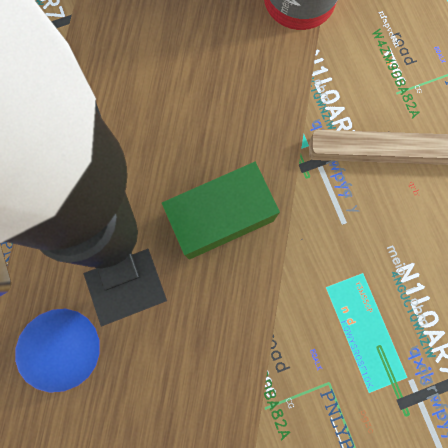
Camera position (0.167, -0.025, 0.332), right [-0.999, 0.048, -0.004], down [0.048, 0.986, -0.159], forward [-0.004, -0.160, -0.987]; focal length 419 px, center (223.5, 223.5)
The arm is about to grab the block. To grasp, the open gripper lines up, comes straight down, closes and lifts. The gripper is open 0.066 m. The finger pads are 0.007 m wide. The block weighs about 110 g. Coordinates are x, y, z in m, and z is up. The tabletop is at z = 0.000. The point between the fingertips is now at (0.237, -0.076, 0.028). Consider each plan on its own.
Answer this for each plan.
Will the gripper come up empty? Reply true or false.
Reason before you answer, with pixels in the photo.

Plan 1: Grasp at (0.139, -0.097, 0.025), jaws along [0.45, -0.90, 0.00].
Open fingertips: (237, 156) and (281, 231)
Their height above the table: 0.025 m
Way in: clear.
The fingers overlap it by 0.016 m from their tips.
Width at the pads: 0.041 m
Once gripped, the pads press on it head-on.
Weight: about 110 g
Center of mass: (220, 212), 0.033 m horizontally from the middle of where it's gripped
The pads can hold that.
Answer: false

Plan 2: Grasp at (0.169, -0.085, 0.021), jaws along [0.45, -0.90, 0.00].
Open fingertips: (198, 174) and (241, 249)
Their height above the table: 0.021 m
Way in: clear.
The fingers overlap it by 0.020 m from their tips.
Width at the pads: 0.041 m
Once gripped, the pads press on it about 5° from head-on.
Weight: about 110 g
Center of mass: (220, 212), 0.000 m horizontally from the middle of where it's gripped
The pads can hold that.
Answer: false

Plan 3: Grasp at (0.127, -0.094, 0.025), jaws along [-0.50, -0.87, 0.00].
Open fingertips: (255, 235) and (294, 158)
Their height above the table: 0.025 m
Way in: clear.
The fingers overlap it by 0.016 m from their tips.
They meet a corner or a slope.
That's too steep for friction to hold.
Answer: true

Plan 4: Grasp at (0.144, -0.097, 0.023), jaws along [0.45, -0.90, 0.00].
Open fingertips: (230, 156) and (274, 231)
Their height above the table: 0.023 m
Way in: clear.
The fingers overlap it by 0.018 m from their tips.
Width at the pads: 0.041 m
Once gripped, the pads press on it head-on.
Weight: about 110 g
Center of mass: (220, 212), 0.028 m horizontally from the middle of where it's gripped
The pads can hold that.
Answer: false

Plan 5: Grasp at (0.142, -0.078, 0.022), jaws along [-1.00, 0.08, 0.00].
Open fingertips: (212, 217) and (299, 220)
Their height above the table: 0.022 m
Way in: a finger hits the block at (204, 216).
Answer: true

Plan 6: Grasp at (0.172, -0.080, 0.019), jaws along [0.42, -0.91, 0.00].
Open fingertips: (196, 180) and (236, 257)
Their height above the table: 0.019 m
Way in: clear.
The fingers overlap it by 0.022 m from their tips.
Width at the pads: 0.040 m
Once gripped, the pads press on it head-on.
Weight: about 110 g
Center of mass: (220, 212), 0.005 m horizontally from the middle of where it's gripped
The pads can hold that.
Answer: false

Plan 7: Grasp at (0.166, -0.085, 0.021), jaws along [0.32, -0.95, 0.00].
Open fingertips: (208, 171) and (240, 251)
Their height above the table: 0.021 m
Way in: clear.
The fingers overlap it by 0.020 m from their tips.
Width at the pads: 0.041 m
Once gripped, the pads press on it head-on.
Weight: about 110 g
Center of mass: (220, 212), 0.003 m horizontally from the middle of where it's gripped
The pads can hold that.
Answer: false
